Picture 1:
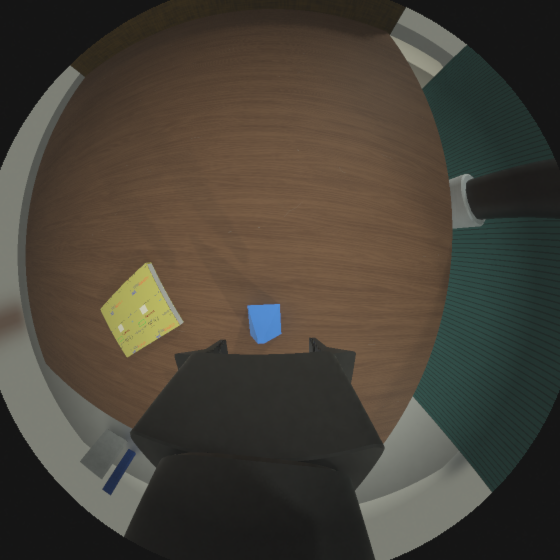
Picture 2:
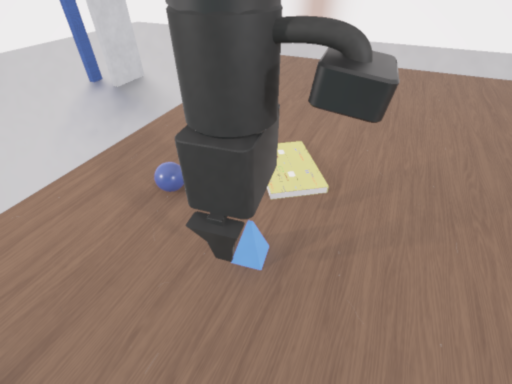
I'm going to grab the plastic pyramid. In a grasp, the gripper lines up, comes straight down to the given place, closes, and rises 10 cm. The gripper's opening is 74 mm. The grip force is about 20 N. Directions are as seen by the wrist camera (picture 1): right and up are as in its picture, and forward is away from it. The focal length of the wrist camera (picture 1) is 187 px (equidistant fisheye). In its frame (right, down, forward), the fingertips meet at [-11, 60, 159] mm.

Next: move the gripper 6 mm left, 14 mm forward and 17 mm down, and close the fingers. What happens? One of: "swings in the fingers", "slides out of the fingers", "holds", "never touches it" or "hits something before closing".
never touches it

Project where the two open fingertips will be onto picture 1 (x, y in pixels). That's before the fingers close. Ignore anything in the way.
[226, 357] and [300, 356]

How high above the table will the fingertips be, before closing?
33 mm
